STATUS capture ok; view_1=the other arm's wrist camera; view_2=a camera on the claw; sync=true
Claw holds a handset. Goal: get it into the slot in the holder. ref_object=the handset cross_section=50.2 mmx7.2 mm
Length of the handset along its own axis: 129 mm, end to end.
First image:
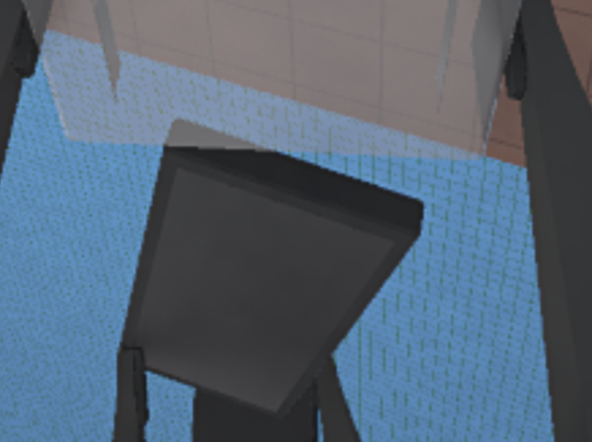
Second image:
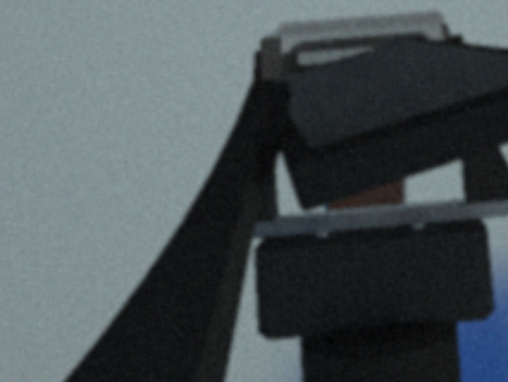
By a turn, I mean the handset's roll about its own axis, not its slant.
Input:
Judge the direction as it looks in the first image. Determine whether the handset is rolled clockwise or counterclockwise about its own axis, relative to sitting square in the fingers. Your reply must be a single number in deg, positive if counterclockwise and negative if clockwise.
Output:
-18
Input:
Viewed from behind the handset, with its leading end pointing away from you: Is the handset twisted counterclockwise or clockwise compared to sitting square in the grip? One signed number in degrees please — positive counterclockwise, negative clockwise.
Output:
18
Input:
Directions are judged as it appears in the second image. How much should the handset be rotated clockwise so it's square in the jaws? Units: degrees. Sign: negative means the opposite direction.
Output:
18
